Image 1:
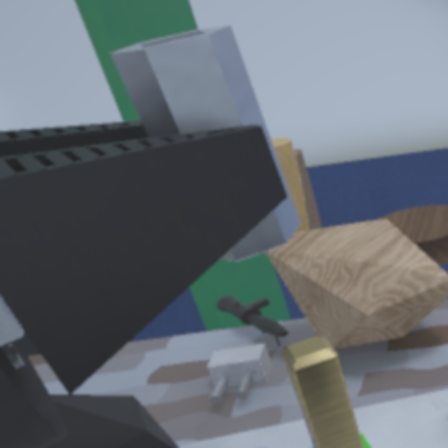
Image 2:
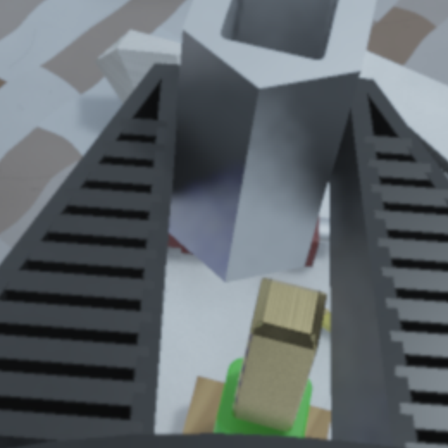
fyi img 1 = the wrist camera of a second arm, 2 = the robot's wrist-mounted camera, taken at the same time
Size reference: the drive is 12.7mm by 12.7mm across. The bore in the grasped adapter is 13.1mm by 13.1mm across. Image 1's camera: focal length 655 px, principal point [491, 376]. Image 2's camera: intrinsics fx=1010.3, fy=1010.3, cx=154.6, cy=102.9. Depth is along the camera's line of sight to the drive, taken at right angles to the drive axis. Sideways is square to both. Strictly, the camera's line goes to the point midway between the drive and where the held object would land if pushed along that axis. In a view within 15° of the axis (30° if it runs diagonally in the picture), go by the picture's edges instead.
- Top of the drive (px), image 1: [307, 347]
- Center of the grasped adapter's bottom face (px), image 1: [253, 240]
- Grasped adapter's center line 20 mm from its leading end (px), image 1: [222, 163]
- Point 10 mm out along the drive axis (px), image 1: [296, 314]
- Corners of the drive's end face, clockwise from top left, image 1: [283, 345], [320, 333], [331, 348], [292, 361]
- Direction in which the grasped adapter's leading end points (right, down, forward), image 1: [0.17, 0.81, 0.57]
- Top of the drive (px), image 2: [290, 307]
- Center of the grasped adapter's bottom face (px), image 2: [243, 216]
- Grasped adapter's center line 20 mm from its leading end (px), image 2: [257, 142]
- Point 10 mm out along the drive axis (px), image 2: [298, 277]
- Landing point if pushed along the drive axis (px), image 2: [227, 308]
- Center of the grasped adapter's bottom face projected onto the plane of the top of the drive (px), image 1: [284, 335]
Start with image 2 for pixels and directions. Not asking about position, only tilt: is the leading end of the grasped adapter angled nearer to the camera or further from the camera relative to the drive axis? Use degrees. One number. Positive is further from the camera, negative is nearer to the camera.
3.7
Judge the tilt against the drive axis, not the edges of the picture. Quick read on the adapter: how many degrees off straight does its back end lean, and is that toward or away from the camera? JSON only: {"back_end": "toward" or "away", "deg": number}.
{"back_end": "toward", "deg": 3.7}
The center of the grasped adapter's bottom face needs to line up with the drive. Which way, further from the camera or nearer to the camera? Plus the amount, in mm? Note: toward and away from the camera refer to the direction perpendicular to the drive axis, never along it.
3.5 mm further
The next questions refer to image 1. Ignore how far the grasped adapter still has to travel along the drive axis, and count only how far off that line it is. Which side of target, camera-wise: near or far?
Far.
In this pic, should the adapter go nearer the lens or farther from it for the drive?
Nearer
